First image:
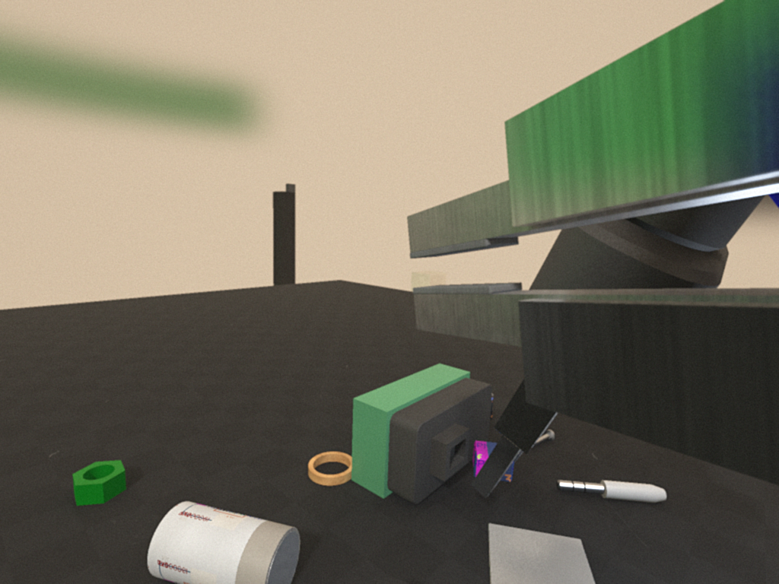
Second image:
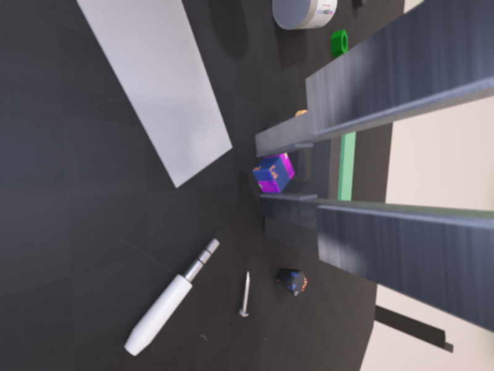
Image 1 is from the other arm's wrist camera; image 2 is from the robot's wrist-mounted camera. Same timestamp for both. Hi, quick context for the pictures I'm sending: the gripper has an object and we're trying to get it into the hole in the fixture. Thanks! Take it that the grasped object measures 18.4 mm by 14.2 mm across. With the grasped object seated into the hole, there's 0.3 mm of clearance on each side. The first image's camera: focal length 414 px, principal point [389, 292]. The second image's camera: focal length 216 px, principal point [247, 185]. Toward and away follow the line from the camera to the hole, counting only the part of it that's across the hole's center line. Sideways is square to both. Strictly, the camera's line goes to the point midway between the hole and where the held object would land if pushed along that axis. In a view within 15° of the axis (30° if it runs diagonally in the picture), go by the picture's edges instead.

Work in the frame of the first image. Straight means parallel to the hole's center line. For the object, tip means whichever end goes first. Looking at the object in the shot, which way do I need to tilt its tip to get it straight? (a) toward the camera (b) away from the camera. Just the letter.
b
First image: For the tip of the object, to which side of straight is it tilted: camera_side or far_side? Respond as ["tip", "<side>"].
["tip", "camera_side"]
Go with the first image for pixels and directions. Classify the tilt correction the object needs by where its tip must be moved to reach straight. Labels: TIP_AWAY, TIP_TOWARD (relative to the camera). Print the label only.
TIP_AWAY
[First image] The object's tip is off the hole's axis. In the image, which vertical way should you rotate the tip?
Up
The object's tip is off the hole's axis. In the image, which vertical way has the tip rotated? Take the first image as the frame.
Down
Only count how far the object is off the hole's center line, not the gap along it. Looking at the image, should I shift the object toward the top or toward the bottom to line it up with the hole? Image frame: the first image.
Shift it toward the bottom of the image.
